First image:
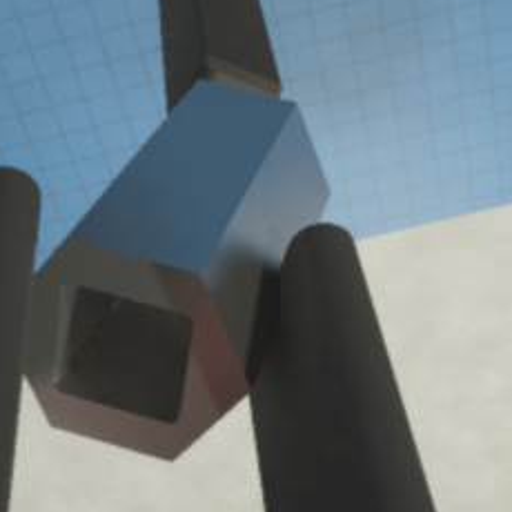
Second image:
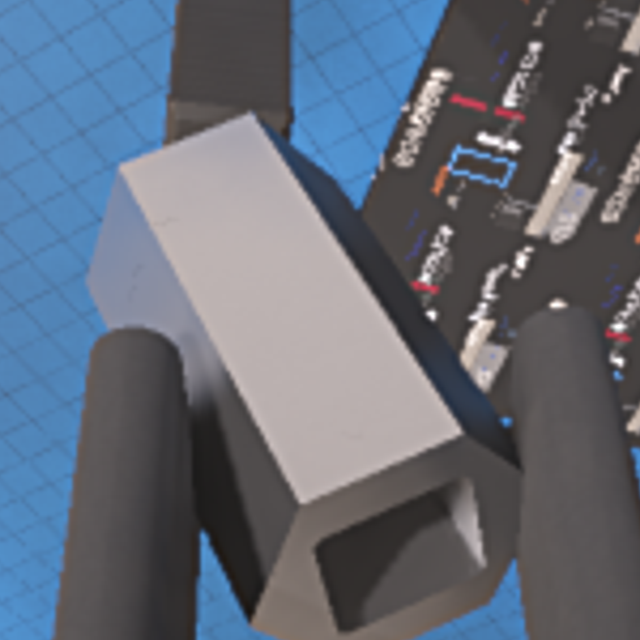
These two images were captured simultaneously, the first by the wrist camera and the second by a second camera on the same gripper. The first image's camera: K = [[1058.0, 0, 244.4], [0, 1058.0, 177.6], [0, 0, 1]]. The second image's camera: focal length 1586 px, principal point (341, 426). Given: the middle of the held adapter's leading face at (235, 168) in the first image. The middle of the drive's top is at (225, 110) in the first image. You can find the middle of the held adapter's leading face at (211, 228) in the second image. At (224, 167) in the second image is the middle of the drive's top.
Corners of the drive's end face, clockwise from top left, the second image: (176, 117), (283, 129), (269, 215), (167, 204)
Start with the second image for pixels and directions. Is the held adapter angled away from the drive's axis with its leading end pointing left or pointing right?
Left
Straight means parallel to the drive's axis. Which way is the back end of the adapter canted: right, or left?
It's canted right.
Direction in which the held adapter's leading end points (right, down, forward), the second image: [-0.39, -0.66, 0.64]
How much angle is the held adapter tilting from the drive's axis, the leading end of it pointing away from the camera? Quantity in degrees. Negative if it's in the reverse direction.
0.0
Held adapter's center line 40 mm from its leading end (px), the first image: (134, 333)
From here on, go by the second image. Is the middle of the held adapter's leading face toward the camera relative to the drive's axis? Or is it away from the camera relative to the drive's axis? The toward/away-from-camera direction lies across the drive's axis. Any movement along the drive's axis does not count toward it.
Toward
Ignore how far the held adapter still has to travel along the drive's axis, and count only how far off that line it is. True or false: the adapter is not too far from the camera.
True
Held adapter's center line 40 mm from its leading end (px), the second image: (382, 524)
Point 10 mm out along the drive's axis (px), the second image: (221, 227)
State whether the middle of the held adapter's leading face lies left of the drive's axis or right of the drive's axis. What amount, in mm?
Left, 0.9 mm
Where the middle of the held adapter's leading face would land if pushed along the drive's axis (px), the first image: (227, 120)
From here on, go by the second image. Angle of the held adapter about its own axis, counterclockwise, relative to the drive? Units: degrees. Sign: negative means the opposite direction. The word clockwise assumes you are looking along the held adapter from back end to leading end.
19.0
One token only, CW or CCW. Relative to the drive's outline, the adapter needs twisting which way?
CW
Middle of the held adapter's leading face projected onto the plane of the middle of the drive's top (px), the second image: (215, 155)
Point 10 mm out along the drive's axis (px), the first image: (231, 148)
